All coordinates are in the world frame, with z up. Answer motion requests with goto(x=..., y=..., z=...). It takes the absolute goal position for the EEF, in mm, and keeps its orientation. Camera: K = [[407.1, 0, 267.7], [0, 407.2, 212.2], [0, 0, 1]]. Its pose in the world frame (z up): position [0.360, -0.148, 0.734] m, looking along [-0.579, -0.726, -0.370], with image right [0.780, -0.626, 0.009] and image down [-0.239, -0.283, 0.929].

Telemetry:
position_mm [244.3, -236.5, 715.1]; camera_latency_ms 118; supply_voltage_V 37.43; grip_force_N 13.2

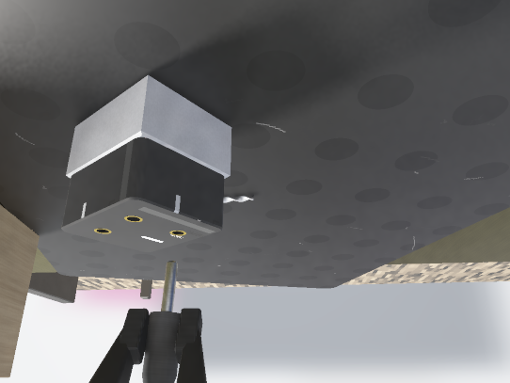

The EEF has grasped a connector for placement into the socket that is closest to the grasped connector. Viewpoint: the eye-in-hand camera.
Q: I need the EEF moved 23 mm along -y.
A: goto(x=244.3, y=-259.5, z=715.1)
